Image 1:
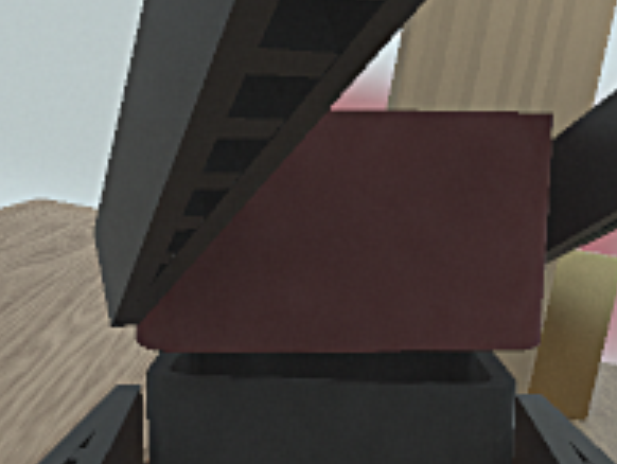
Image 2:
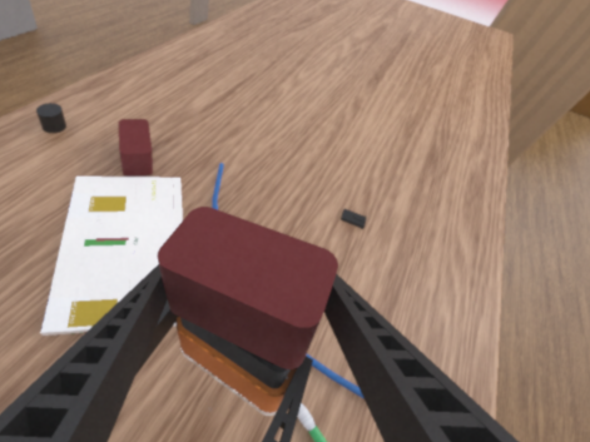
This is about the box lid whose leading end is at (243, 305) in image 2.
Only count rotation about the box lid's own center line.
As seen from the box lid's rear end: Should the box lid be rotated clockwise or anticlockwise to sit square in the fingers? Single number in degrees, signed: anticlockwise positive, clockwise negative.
25

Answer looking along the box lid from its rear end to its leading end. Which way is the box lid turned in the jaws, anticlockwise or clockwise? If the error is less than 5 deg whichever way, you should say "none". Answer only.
Clockwise

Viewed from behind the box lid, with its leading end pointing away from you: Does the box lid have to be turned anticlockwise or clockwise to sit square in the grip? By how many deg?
Anticlockwise, 25 deg

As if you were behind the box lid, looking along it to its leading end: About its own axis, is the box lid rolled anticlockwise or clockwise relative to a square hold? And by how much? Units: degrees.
Clockwise, 25 deg
